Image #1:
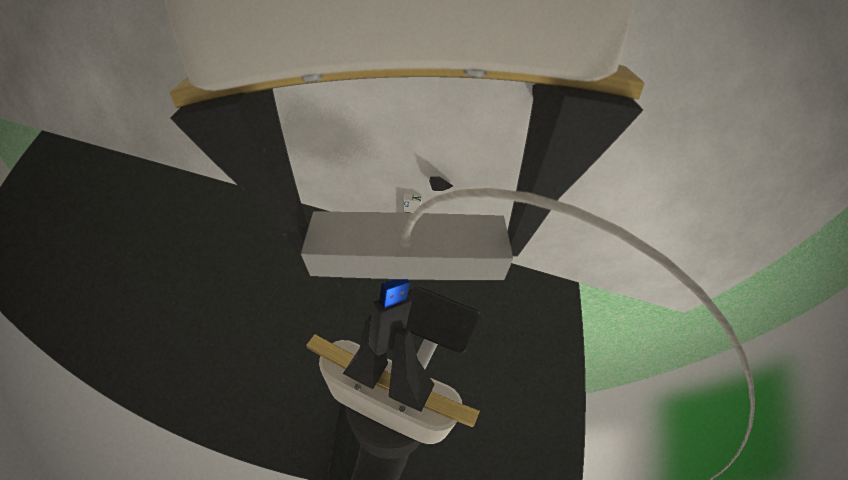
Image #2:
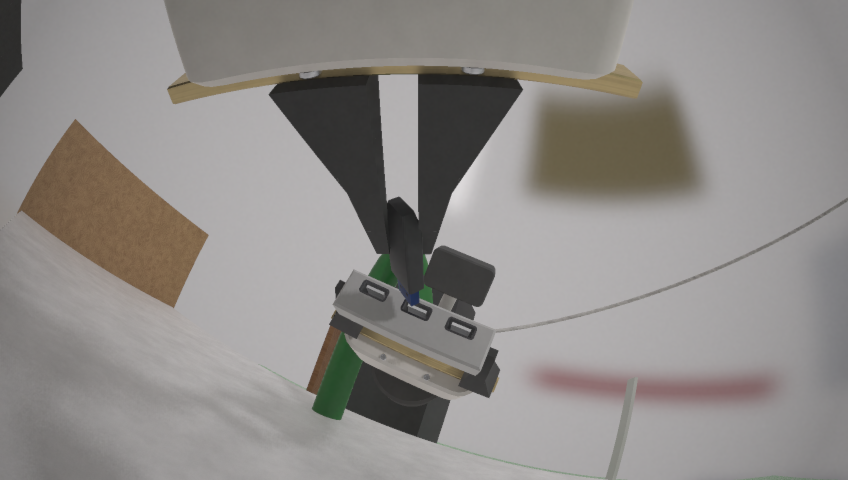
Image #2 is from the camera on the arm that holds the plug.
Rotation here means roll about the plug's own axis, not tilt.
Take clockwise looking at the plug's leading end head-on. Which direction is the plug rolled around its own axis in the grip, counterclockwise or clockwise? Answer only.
clockwise

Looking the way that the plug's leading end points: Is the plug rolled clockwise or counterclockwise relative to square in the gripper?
counterclockwise

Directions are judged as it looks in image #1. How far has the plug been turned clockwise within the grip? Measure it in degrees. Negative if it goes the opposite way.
+31
